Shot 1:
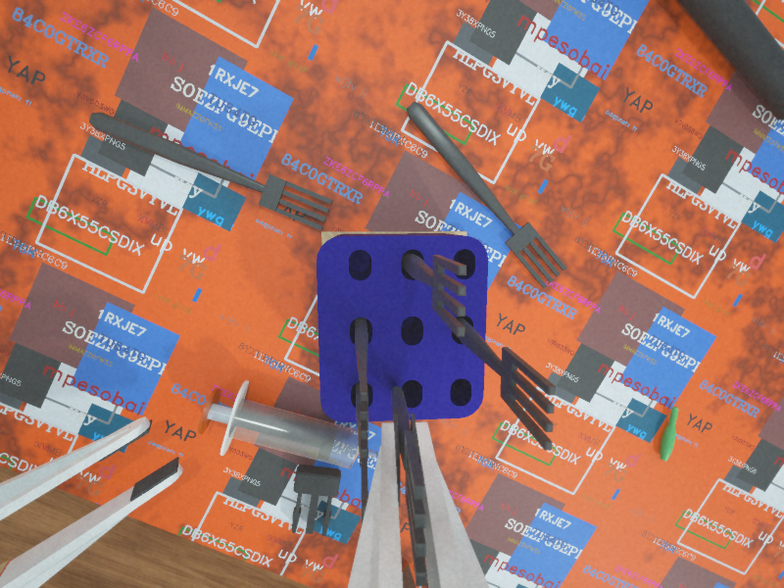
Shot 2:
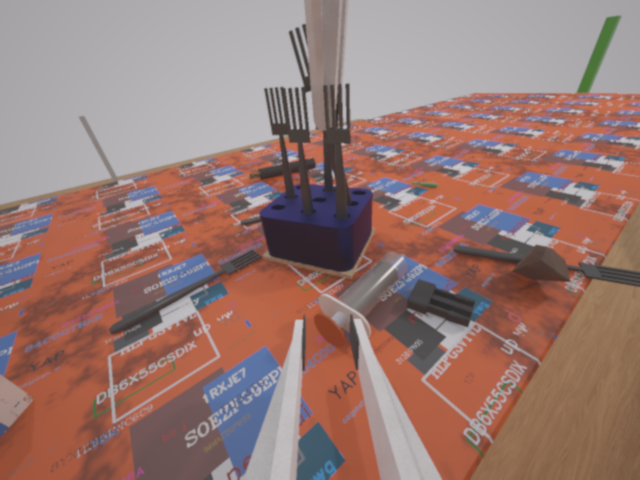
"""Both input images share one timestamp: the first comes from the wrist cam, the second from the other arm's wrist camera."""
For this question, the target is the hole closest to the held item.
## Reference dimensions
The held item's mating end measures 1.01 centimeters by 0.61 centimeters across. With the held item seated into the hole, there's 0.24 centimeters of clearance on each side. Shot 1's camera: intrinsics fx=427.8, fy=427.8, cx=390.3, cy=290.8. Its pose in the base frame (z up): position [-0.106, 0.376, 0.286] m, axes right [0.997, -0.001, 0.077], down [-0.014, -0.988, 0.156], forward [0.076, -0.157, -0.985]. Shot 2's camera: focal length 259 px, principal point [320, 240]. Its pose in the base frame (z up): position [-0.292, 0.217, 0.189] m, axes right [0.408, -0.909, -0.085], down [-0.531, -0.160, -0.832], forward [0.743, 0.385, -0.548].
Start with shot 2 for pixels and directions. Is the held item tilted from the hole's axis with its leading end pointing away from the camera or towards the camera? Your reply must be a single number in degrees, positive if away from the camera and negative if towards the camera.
-1
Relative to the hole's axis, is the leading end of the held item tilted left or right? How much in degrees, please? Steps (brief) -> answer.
Leading end at [347, 204]
50 mm back along its center line: [333, 151]
If it were straight, that would be at [345, 149]
The difference has a component of 12.6 px left
At about 1.22 px/mm, that's 12.6 / 1.22 = 10.3 mm
Its rear end leans asin(10.3 / 50) = 12° that way, so its leading end points right
Answer: right, 12°
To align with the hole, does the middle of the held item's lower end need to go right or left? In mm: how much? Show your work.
Leading end at [347, 204], hole at [351, 203]
Gap along the axis ≈ 2.3 mm
Pushed straight in, it lands at [347, 206]
Its miss has a component of 3.5 px left
Scale that way ≈ 1.07 px/mm
Offset = 3.5 / 1.07 = 3.3 mm
Answer: right, 3.3 mm
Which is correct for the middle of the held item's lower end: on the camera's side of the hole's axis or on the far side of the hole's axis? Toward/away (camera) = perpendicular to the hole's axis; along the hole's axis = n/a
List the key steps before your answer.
Shot 2: leading end at [347, 204], hole at [351, 203]
Shot 1: leading end at [396, 395], hole at [411, 394]
Let g be the gap along the axis, d the offset away from shot 2's camera, and s the offset to the right in shot 2
s ≈ -3.3 mm
In shot 2 it looks -1.1 mm out along the axis: 0.9 g + 0.43 d = -1.1
In shot 1 it looks -7.3 mm across the axis (right is positive): 1.0 d + 0.04 s = -7.3
Solving: g = 2.2 mm, d = -7.2 mm
Answer: camera's side
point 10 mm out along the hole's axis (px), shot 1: [414, 402]
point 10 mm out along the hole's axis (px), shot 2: [350, 193]
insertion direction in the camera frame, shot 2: [0.09, 0.83, 0.55]
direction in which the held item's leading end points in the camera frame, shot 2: [0.29, 0.82, 0.50]
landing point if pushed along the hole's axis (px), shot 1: [396, 393]
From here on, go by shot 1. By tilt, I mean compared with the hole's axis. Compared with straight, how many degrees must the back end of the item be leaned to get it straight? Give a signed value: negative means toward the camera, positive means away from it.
+12°
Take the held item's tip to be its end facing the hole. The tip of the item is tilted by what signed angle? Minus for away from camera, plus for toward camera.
-12°
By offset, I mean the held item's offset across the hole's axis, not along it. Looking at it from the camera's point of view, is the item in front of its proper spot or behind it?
front
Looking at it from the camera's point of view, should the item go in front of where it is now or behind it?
behind
